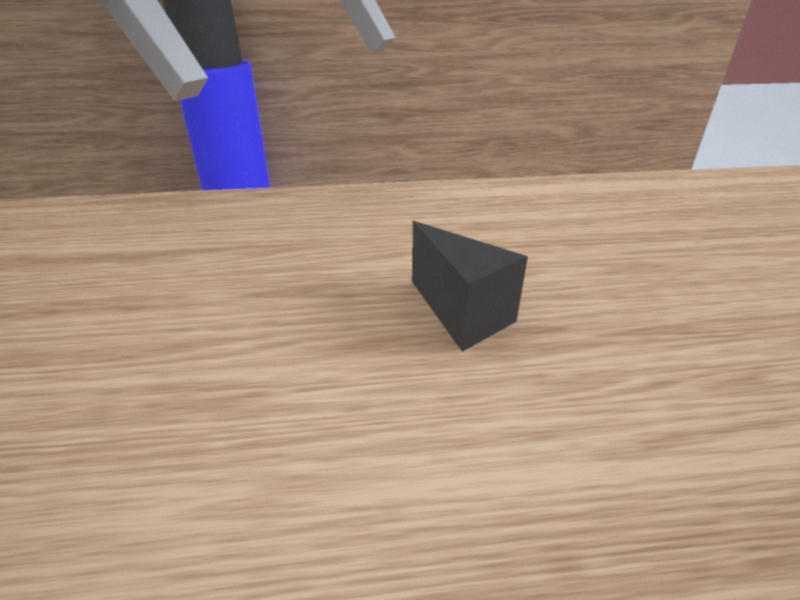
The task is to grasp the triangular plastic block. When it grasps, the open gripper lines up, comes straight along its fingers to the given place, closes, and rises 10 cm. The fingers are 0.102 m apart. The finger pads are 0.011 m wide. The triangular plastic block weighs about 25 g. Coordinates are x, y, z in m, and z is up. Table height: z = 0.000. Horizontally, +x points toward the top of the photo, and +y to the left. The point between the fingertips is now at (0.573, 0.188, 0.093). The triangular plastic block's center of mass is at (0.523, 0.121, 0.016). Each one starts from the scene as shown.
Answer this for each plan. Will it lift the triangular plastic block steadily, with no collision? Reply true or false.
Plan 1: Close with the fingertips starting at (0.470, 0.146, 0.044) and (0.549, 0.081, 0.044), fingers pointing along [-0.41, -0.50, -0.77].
false
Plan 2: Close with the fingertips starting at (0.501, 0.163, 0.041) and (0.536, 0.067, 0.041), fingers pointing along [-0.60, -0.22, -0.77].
false
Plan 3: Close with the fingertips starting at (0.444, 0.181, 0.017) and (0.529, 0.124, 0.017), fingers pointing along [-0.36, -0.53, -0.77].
false
